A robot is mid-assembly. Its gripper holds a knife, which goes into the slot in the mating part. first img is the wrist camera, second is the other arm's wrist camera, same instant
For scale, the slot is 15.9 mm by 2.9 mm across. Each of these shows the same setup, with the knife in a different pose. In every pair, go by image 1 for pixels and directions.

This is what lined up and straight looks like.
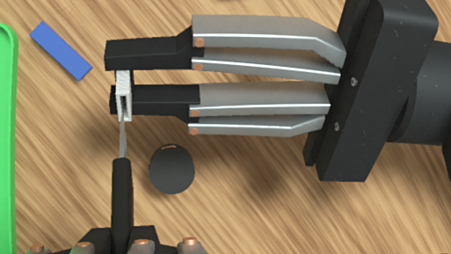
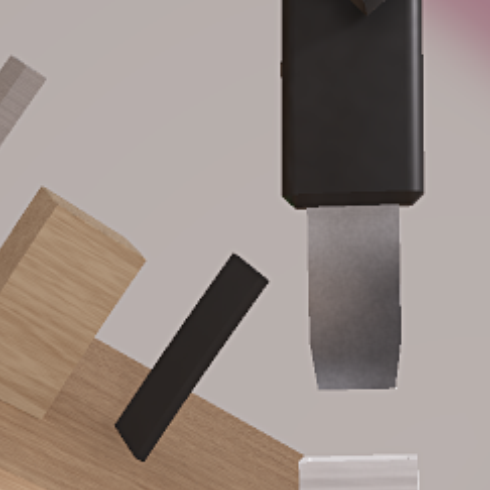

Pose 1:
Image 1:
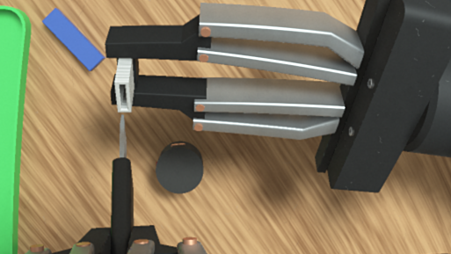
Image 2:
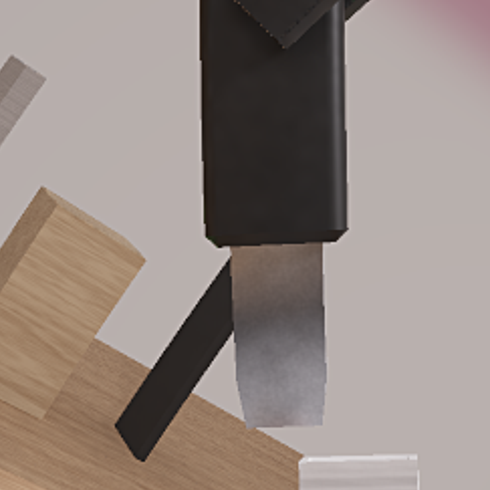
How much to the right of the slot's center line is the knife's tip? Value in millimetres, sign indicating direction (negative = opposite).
1.9

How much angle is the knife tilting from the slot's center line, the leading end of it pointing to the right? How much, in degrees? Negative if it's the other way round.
-4

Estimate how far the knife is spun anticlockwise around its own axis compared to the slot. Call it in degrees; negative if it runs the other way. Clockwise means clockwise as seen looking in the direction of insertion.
0
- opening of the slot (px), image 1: [123, 97]
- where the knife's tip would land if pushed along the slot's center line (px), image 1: [124, 115]
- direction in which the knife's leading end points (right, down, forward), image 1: [-0.06, -0.85, 0.53]

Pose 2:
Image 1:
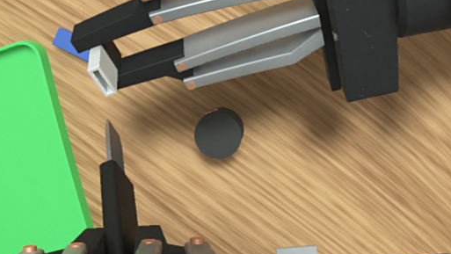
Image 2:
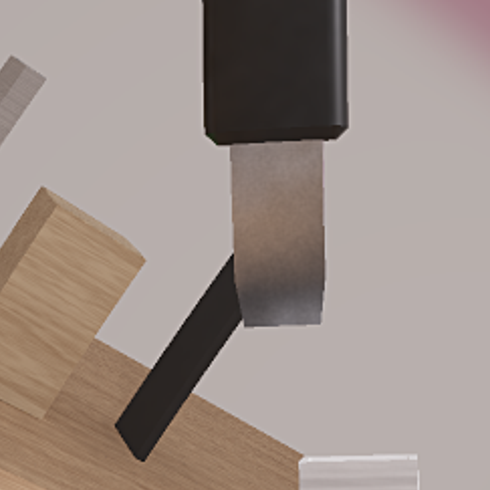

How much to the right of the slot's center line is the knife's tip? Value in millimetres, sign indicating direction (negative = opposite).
6.4

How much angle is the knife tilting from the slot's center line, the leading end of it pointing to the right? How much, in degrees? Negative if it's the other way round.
-4

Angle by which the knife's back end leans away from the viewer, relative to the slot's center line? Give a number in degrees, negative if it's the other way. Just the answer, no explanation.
-2

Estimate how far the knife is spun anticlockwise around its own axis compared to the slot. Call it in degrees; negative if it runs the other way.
-2
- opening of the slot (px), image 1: [102, 82]
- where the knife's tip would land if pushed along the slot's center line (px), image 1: [113, 97]
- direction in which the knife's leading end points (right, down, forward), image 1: [-0.14, -0.83, 0.55]

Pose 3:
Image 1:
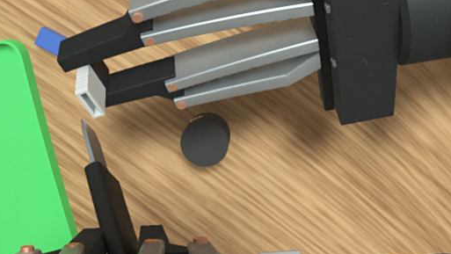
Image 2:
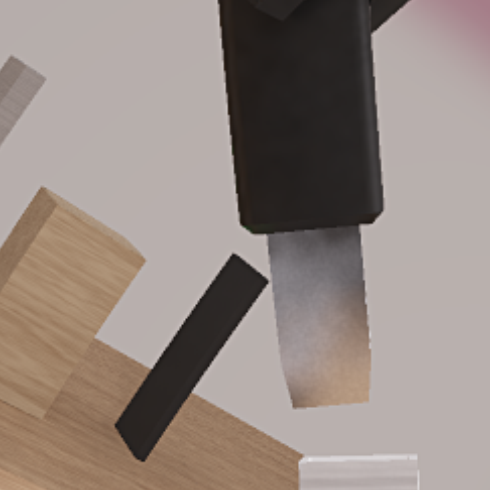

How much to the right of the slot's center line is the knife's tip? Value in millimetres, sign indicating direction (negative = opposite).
-0.7

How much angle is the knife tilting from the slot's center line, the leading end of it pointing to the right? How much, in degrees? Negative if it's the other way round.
-13

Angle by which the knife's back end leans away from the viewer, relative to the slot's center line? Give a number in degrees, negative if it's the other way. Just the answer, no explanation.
-3

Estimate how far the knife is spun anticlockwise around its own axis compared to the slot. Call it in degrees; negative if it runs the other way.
2
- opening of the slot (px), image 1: [90, 104]
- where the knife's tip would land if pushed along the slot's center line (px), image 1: [88, 112]
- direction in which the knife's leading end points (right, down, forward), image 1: [-0.31, -0.83, 0.47]
